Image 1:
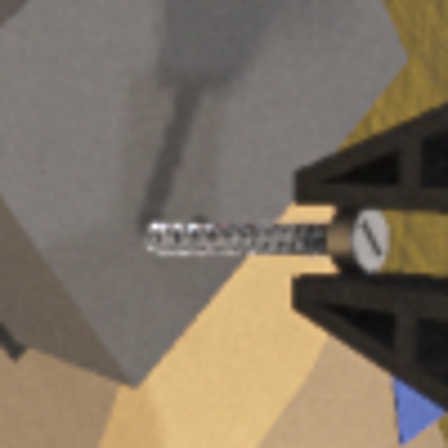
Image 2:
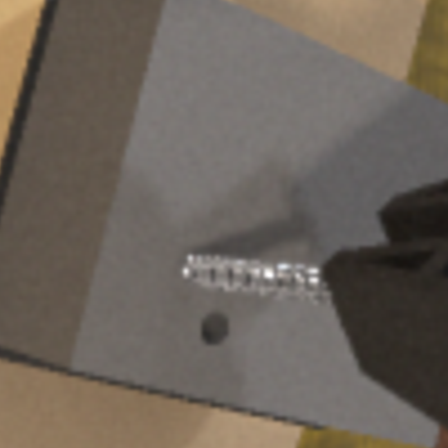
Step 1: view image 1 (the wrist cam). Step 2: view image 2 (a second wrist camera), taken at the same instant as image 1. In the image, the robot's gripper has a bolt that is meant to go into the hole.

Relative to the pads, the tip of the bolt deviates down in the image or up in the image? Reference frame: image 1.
down
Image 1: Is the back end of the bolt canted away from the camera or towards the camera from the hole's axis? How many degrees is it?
away, 3°
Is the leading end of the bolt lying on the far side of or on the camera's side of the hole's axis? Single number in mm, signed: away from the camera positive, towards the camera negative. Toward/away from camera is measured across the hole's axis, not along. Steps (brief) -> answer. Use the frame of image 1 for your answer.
Image 1: tip at (154, 238), hole at (198, 232)
Image 2: tip at (194, 270), hole at (215, 328)
Let g be the gap along the axis, d the offset away from image 1's camera, and s the offset downward in image 1
s ≈ 2.1 mm
In image 1 it looks -5.2 mm out along the axis: 0.7 g + 0.71 d - 0.01 s = -5.2
In image 2 it looks -6.5 mm across the axis (down is positive): 0.83 d + 0.56 s = -6.5
Solving: g = 2.0 mm, d = -9.2 mm
Answer: -9.2
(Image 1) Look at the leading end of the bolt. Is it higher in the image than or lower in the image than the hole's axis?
lower
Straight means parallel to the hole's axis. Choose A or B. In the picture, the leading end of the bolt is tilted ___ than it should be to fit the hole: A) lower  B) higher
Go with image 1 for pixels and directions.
A
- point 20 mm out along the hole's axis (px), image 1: (312, 259)
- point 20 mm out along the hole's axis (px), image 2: (318, 351)
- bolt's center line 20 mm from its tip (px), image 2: (322, 285)
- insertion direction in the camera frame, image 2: [-0.55, -0.08, 0.83]
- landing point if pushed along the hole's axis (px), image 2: (185, 268)
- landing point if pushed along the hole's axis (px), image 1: (144, 236)
